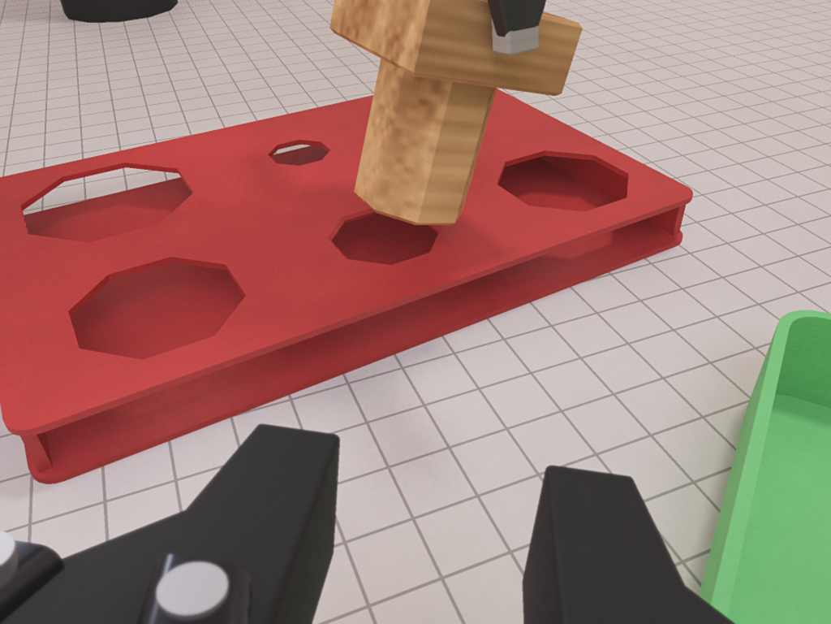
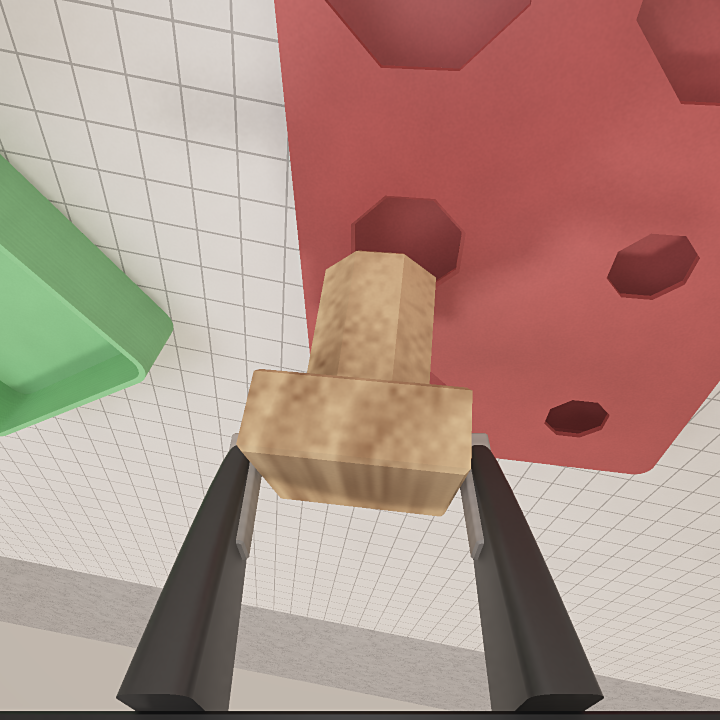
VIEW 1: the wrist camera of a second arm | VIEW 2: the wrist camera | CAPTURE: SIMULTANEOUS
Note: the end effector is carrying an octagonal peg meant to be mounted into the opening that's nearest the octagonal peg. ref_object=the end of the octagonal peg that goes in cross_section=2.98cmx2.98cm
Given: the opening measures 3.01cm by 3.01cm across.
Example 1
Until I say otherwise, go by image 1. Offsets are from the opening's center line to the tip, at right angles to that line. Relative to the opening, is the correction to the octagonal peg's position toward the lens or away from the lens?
Away from the lens

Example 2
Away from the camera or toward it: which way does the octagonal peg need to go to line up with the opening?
away

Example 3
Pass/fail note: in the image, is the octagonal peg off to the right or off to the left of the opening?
Off to the right

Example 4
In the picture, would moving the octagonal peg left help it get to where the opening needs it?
Yes

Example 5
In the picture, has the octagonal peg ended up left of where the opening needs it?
No

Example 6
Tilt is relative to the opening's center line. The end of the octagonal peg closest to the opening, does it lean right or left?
It leans left.

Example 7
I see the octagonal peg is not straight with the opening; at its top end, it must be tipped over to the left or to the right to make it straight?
It must be tipped to the left.

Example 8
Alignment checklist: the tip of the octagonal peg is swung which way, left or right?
left

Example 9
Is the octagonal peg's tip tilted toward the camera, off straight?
Yes.
